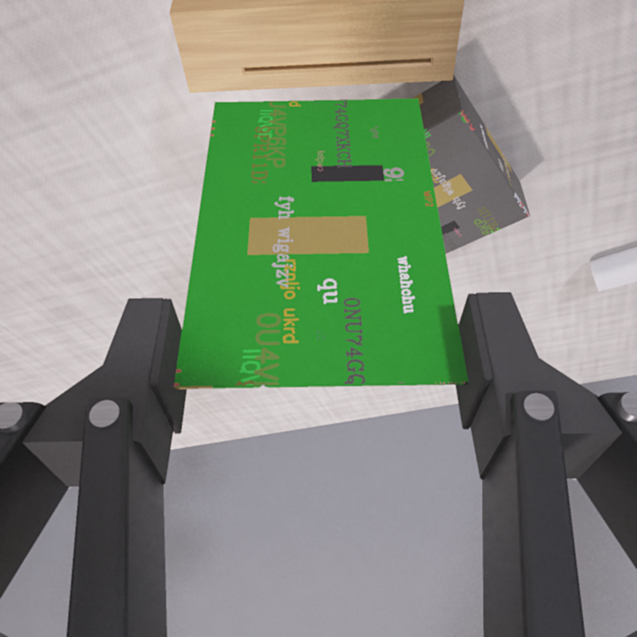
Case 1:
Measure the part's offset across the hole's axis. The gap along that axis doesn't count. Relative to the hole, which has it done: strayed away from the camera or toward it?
toward
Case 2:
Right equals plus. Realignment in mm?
6.2 mm
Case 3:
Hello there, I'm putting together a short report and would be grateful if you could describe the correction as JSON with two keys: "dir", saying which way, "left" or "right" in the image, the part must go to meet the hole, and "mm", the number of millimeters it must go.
{"dir": "right", "mm": 6.2}
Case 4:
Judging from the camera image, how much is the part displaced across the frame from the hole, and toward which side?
6.2 mm toward the left
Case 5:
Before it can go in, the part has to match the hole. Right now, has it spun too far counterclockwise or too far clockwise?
clockwise
